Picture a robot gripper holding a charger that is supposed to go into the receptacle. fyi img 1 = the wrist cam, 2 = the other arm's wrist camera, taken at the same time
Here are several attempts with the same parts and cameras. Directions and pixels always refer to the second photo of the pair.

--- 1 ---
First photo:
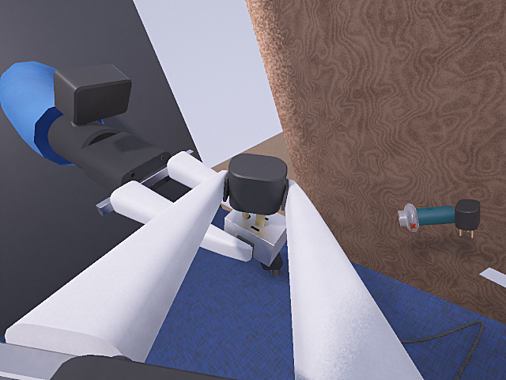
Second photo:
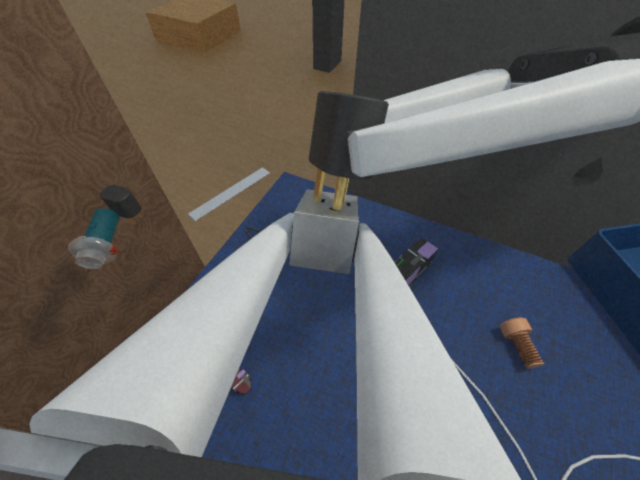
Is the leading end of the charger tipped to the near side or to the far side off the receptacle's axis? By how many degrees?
0°

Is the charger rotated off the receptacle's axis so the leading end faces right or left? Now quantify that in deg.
2° left

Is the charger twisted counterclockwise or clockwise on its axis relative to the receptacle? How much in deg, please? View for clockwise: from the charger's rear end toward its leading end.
25° counterclockwise

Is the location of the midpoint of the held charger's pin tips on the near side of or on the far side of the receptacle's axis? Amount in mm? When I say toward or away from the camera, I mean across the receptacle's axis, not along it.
1.2 mm to the near side
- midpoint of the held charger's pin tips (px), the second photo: (332, 205)
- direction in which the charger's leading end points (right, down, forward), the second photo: [-0.16, 0.90, 0.40]

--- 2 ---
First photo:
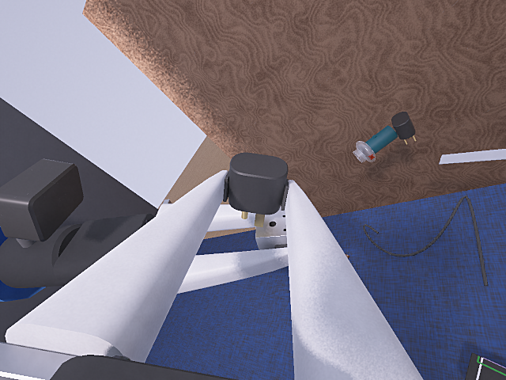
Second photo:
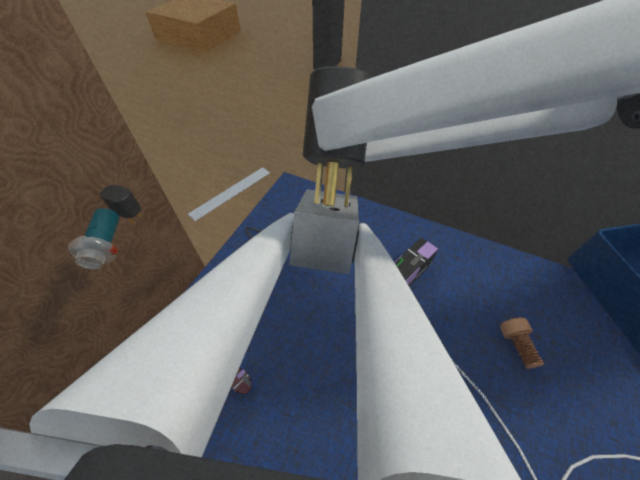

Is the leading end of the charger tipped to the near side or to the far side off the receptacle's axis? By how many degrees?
16° to the near side

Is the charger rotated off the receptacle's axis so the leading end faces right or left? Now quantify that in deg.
2° right

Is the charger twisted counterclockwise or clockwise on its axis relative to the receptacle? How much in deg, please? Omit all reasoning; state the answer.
4° clockwise

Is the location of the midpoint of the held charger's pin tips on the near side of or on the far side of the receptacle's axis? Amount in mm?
19.8 mm to the near side
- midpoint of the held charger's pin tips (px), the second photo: (330, 205)
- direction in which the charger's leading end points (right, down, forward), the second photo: [-0.11, 0.99, 0.13]

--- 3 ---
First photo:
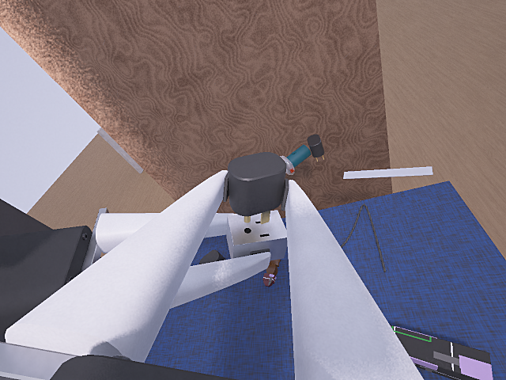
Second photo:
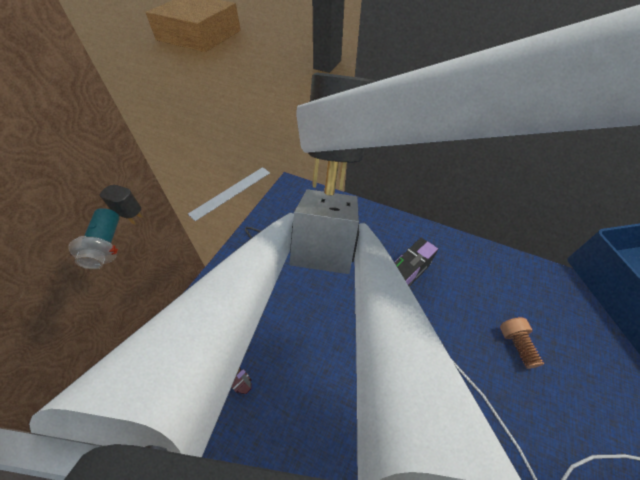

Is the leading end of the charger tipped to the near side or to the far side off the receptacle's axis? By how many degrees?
3° to the far side

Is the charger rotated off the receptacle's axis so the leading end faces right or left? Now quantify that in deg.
0°

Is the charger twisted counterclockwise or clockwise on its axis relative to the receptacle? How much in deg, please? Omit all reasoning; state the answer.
10° counterclockwise
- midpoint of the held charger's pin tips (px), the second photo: (328, 190)
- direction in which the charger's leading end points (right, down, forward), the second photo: [-0.11, 0.89, 0.45]

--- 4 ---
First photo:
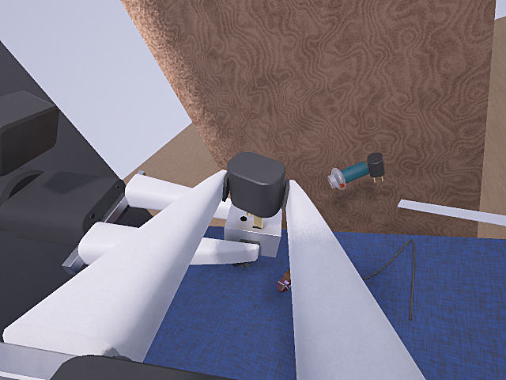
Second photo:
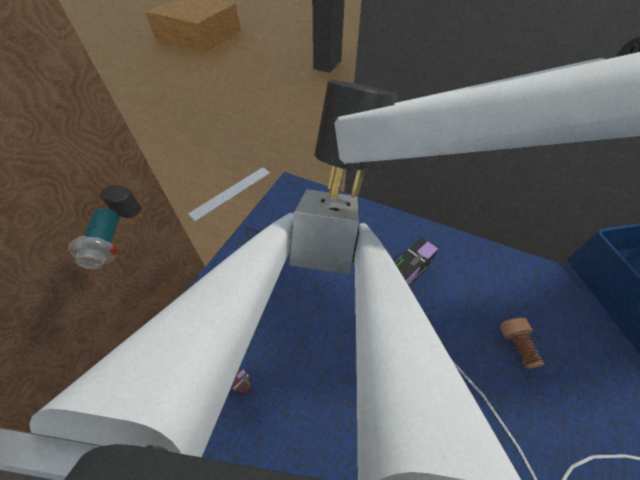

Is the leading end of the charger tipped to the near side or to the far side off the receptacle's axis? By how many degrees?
5° to the far side

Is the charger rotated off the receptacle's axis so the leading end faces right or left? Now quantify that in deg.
5° left

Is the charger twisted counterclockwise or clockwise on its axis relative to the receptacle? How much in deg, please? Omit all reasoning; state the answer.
23° clockwise

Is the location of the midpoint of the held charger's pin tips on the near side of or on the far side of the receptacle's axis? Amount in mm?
3.4 mm to the far side
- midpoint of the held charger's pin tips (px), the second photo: (338, 194)
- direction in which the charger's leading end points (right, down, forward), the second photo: [-0.19, 0.85, 0.49]
